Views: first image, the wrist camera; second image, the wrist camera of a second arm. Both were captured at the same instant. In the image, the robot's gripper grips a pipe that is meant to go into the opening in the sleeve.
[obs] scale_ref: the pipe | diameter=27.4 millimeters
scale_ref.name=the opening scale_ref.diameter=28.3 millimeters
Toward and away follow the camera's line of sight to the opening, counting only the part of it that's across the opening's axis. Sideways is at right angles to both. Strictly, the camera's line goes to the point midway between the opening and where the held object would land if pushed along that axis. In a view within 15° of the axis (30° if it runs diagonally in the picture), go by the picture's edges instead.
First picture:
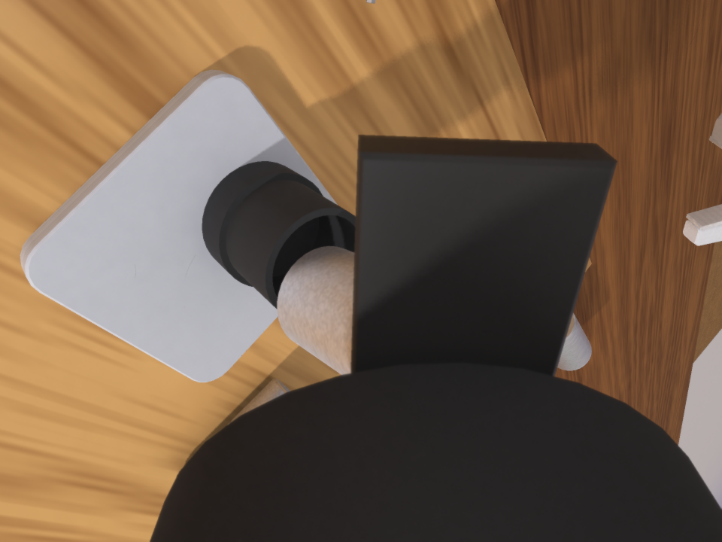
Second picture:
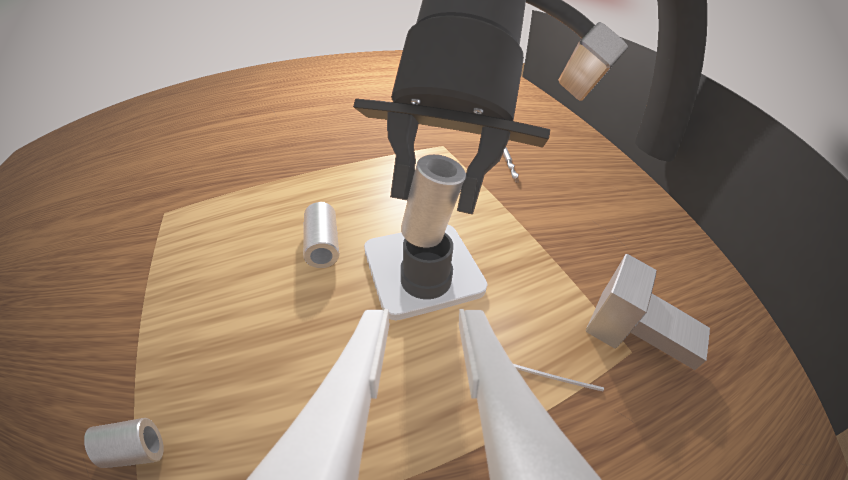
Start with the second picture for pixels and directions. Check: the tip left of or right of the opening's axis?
Left
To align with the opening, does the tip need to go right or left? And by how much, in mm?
Right, 4.4 mm
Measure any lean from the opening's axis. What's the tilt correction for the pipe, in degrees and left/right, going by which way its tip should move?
11° right
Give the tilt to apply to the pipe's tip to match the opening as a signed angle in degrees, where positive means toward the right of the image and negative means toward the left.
+11°
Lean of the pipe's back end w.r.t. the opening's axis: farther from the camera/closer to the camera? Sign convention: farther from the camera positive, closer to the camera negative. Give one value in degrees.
-3
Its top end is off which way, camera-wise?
Toward the camera.
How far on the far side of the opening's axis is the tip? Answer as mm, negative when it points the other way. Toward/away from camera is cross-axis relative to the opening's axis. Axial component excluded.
4.5
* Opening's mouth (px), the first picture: [319, 265]
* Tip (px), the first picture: [323, 297]
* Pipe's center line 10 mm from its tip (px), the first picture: [346, 309]
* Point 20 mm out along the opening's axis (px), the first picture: [365, 299]
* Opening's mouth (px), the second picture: [428, 244]
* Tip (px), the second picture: [422, 231]
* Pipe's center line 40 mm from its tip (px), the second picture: [437, 181]
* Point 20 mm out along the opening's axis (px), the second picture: [429, 220]
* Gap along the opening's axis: 6.9 mm
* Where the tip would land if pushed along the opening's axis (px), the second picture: [421, 239]
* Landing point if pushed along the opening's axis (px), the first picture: [309, 285]
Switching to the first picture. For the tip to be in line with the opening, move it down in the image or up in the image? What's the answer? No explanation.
Up
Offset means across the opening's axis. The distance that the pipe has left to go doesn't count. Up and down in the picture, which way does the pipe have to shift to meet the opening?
Up
